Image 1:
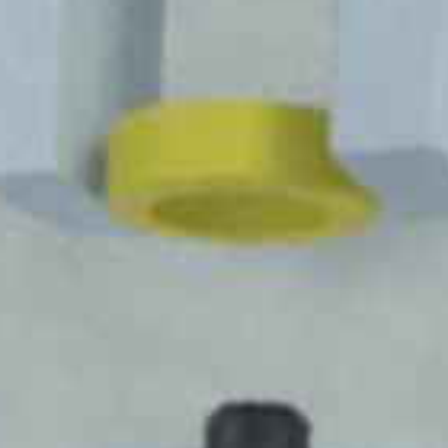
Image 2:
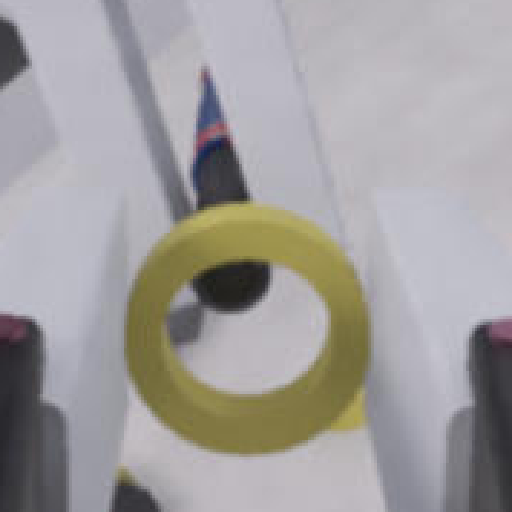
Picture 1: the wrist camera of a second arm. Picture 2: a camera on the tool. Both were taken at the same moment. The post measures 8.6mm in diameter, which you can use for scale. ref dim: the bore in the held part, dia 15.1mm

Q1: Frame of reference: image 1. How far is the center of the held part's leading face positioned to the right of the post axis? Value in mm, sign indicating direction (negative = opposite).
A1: -1.9
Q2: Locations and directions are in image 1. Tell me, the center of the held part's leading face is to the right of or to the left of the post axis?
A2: left
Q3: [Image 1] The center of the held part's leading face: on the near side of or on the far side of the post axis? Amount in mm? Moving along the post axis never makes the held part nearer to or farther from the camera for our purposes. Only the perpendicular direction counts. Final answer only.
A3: 0.6 mm to the near side
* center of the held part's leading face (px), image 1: (241, 215)
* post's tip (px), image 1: (258, 405)
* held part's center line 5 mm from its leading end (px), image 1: (243, 155)
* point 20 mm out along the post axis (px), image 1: (266, 163)
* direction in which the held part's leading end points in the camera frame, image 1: [-0.03, 0.99, -0.11]
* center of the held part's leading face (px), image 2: (246, 317)
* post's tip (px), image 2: (230, 278)
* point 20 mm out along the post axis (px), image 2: (229, 347)
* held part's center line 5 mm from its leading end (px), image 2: (247, 336)
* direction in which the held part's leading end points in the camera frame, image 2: [0.02, -0.22, 0.97]
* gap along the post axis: 15.4 mm
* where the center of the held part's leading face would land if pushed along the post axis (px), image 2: (245, 267)
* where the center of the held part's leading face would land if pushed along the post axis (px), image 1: (234, 403)
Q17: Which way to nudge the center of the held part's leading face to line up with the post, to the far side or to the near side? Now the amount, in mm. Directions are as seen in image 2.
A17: 1.2 mm to the far side
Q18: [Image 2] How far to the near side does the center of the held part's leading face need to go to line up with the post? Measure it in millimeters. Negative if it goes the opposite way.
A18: -1.2
